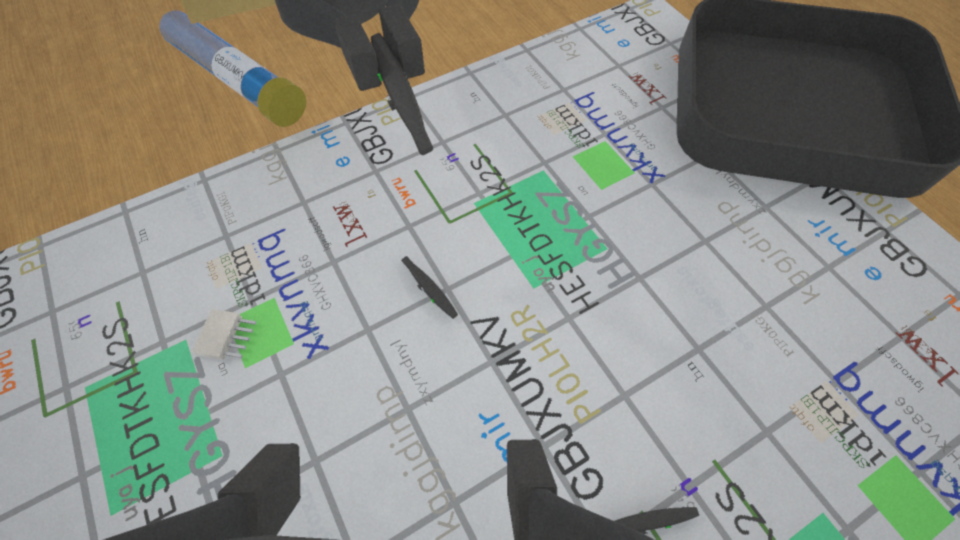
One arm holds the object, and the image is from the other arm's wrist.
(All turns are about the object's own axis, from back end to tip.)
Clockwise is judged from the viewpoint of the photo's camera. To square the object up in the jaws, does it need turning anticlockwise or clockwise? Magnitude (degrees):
Clockwise, 16.8°
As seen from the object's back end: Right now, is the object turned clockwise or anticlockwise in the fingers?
Clockwise
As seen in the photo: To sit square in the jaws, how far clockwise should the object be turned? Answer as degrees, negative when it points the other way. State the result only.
16.8
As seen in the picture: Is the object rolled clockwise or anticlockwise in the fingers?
Anticlockwise
